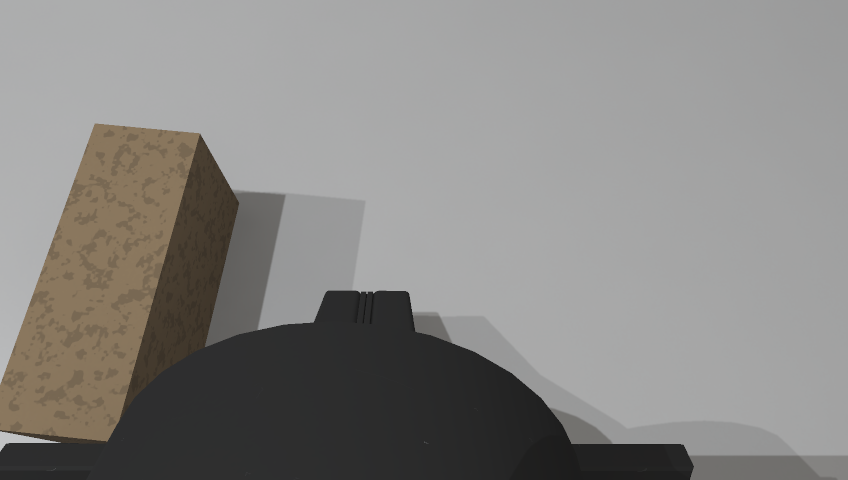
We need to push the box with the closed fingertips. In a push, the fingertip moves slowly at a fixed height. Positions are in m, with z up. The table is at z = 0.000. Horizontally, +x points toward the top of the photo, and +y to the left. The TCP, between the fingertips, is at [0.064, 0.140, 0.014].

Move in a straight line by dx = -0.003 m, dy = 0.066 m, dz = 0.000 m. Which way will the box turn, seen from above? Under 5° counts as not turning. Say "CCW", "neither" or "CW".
CW

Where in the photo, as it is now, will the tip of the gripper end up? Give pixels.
[109, 327]

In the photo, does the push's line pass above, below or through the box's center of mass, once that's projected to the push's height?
Below it

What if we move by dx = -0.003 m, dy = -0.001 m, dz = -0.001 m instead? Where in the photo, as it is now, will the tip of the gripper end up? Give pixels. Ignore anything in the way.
[371, 330]

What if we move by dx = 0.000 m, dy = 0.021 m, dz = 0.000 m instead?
[287, 318]

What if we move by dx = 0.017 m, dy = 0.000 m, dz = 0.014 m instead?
[366, 239]

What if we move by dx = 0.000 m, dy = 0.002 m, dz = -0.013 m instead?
[362, 331]

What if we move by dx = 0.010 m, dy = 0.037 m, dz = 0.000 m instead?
[227, 282]

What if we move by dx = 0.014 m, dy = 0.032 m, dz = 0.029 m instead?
[219, 222]
